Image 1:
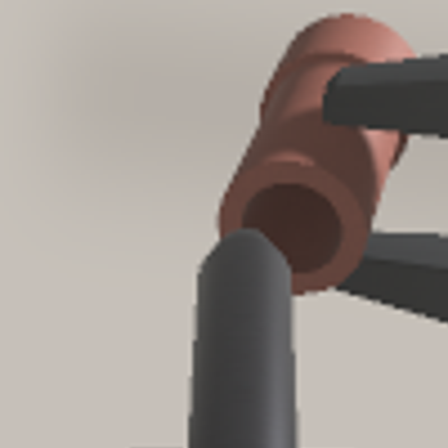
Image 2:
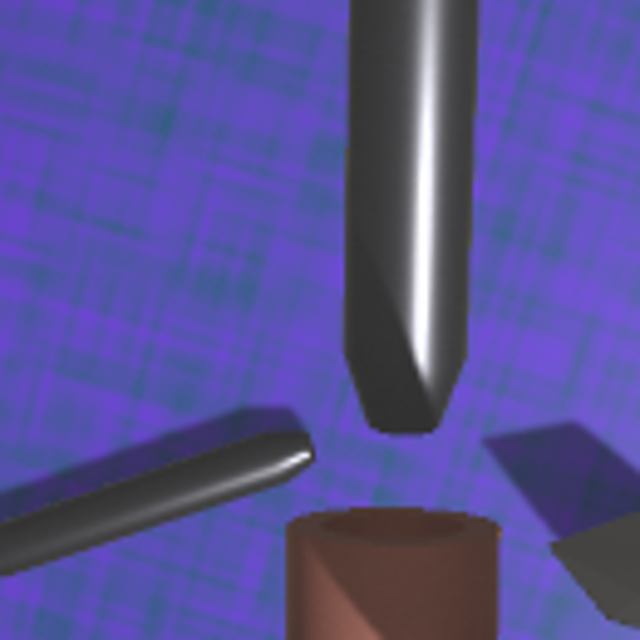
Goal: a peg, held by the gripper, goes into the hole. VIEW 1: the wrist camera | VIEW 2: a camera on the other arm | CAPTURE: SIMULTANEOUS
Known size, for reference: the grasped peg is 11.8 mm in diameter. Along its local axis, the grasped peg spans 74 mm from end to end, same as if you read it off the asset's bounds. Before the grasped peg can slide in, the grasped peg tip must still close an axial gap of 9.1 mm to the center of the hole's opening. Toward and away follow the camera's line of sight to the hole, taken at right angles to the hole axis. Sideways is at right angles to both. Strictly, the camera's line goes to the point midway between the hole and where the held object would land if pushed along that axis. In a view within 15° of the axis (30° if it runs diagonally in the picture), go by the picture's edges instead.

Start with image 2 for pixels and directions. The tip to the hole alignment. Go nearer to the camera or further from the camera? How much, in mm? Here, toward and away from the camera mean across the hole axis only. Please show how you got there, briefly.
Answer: Image 2: tip at [403, 423], hole at [393, 525]
Image 1: tip at [245, 252], hole at [291, 229]
Let g be the gap along the axis, d the offset away from image 2's camera, and s the offset to the right in image 2
s ≈ 0.8 mm
In image 2 it looks 9.8 mm out along the axis: 0.98 g + 0.18 d = 9.8
In image 1 it looks -4.5 mm across the axis (right is positive): -0.95 d - 0.3 s = -4.5
Solving: g = 9.2 mm, d = 4.5 mm
Final answer: nearer, 4.5 mm
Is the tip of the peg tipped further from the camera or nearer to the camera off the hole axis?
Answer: further
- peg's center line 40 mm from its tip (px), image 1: [242, 430]
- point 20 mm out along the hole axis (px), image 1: [261, 304]
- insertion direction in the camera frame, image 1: [0.18, -0.56, 0.81]
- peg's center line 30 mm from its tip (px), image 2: [411, 113]
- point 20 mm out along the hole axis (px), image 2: [396, 313]
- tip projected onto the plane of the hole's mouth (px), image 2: [401, 517]
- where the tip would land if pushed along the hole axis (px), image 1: [259, 220]
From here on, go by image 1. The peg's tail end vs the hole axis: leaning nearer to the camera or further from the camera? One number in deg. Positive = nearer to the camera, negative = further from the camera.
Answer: 4
